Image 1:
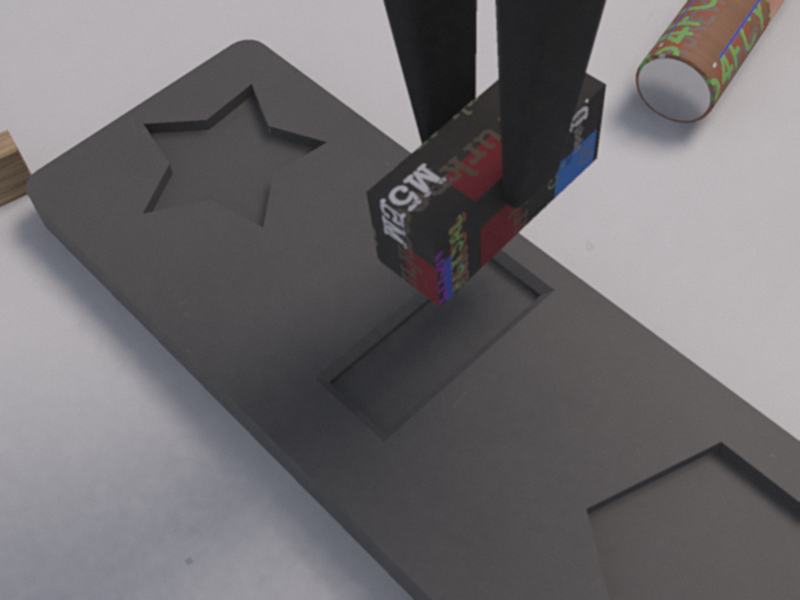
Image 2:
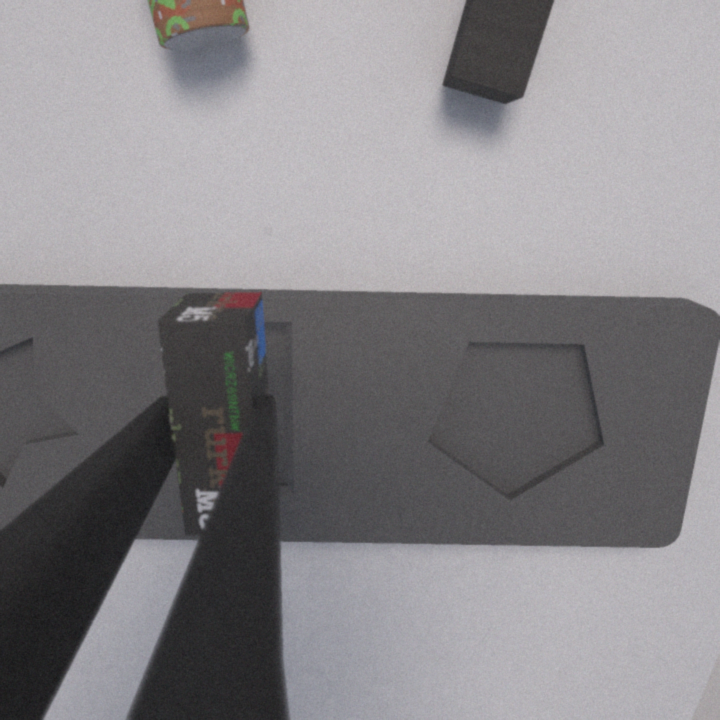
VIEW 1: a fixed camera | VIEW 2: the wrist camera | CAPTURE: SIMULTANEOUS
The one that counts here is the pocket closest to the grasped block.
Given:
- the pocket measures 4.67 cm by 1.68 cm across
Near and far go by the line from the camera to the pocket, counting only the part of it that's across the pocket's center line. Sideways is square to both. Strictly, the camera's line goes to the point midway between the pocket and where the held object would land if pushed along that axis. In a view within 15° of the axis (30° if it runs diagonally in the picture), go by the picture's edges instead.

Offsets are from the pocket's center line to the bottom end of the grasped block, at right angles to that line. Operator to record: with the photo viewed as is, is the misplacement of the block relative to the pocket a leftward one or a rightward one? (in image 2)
Leftward
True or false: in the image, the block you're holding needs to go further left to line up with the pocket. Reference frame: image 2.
False
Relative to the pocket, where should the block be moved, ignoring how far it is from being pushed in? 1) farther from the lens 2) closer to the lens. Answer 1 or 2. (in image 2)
1
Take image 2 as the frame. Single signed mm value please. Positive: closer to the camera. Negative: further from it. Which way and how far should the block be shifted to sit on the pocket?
-14
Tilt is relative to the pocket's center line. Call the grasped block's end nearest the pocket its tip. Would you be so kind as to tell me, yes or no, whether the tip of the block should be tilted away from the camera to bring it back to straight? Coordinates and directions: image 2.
Yes
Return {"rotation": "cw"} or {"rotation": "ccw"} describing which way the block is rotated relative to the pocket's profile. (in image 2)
{"rotation": "ccw"}
